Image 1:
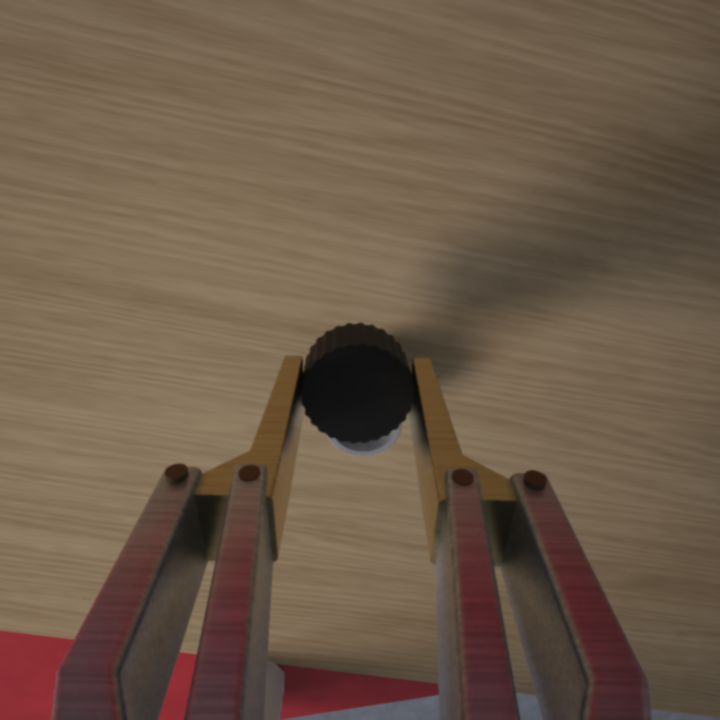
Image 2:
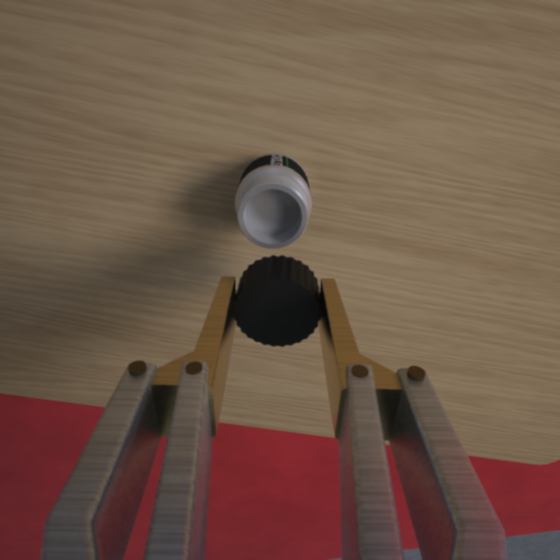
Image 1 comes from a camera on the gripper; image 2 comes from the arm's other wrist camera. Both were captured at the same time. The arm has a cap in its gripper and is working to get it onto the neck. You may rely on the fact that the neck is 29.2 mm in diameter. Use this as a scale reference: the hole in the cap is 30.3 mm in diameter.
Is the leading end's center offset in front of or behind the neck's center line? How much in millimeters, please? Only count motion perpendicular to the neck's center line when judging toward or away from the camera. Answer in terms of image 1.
in front, 29.1 mm
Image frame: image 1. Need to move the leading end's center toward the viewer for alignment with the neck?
no
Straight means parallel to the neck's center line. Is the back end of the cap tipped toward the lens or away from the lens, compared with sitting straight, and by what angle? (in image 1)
Toward the lens, 3°
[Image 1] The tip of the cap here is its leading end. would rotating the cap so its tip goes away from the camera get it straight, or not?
no
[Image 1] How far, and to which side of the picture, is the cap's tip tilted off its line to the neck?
2° to the left
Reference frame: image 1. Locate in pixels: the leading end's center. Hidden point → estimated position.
(356, 370)
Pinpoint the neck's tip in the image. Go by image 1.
(363, 426)
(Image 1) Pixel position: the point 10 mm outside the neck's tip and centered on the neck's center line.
(363, 443)
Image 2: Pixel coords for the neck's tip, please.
(272, 217)
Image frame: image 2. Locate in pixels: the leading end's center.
(278, 289)
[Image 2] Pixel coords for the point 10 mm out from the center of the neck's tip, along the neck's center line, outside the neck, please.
(272, 227)
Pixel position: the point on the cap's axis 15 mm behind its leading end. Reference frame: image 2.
(276, 311)
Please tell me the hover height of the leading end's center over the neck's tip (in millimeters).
9.0 mm
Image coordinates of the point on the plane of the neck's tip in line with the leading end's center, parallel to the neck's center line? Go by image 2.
(278, 278)
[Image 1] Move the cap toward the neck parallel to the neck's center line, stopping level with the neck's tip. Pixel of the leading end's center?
(356, 358)
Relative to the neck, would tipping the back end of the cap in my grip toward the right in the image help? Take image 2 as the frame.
Yes
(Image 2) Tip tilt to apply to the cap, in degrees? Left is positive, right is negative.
+2°
